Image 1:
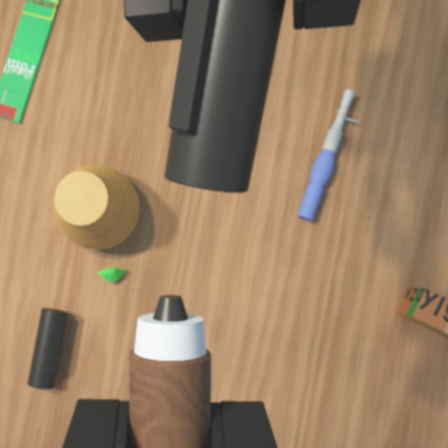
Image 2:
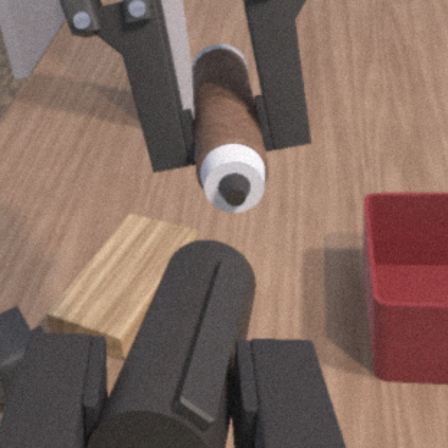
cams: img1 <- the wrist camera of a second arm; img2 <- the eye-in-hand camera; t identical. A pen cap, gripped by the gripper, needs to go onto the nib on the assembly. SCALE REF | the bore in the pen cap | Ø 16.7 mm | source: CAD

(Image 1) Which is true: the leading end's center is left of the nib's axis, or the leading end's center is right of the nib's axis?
Right
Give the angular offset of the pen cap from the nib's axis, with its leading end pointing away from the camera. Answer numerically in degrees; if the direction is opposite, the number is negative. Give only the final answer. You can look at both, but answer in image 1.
11
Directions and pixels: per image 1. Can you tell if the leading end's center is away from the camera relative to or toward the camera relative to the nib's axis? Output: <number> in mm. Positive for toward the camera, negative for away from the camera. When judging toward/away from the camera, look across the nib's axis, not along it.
-3.5
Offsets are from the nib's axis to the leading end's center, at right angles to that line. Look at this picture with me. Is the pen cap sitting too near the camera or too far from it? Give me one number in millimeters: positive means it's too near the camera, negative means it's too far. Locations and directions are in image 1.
-3.5 mm
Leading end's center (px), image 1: [205, 184]
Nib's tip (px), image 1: [170, 296]
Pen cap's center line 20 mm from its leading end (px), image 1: [222, 91]
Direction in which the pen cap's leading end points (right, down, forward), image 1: [-0.15, 0.96, 0.24]
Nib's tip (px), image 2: [235, 198]
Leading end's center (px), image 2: [210, 280]
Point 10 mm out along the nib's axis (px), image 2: [238, 221]
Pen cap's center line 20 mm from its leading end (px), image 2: [193, 334]
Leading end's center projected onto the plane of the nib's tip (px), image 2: [206, 215]
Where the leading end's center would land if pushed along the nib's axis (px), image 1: [204, 294]
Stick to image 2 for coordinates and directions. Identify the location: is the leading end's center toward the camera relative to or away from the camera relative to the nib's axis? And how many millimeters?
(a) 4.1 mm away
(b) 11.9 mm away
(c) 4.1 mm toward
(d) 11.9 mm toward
a
